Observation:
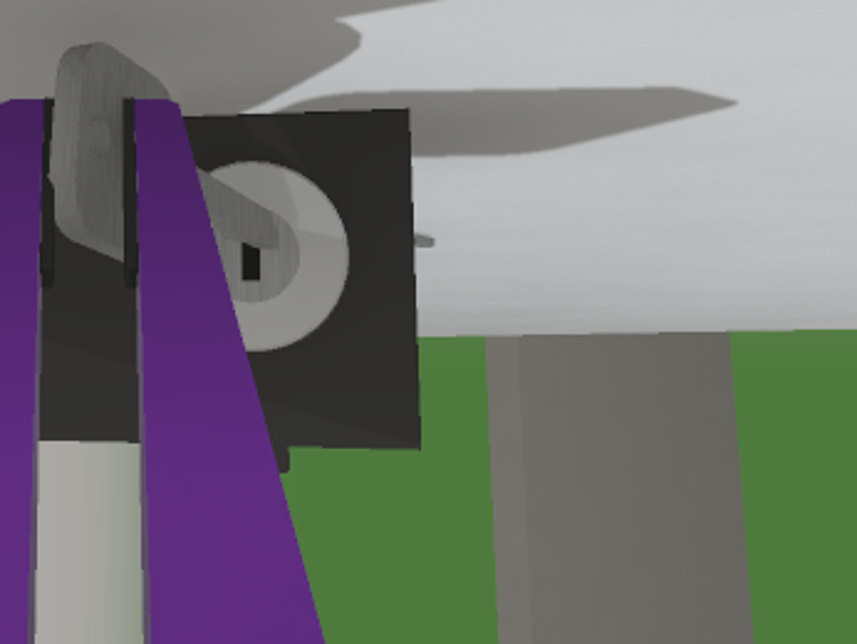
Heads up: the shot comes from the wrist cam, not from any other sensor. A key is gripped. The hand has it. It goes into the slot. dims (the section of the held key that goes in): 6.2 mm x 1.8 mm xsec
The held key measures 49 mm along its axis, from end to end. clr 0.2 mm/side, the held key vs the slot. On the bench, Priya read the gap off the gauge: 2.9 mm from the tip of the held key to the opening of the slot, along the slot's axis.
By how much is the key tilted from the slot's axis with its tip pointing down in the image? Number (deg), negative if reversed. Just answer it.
7

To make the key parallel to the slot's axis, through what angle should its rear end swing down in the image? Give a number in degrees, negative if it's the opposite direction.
7

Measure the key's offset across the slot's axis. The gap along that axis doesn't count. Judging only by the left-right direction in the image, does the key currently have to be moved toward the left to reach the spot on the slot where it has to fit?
Yes

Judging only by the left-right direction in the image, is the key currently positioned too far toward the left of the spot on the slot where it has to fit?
No

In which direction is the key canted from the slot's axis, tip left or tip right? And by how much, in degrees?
Right, 17°

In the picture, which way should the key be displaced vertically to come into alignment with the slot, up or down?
Down
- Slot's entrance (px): (251, 254)
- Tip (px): (271, 241)
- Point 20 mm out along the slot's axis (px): (229, 237)
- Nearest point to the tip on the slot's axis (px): (248, 252)
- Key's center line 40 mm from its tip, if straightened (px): (227, 197)
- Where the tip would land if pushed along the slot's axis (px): (274, 244)
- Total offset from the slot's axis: 3.2 mm
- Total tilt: 19°
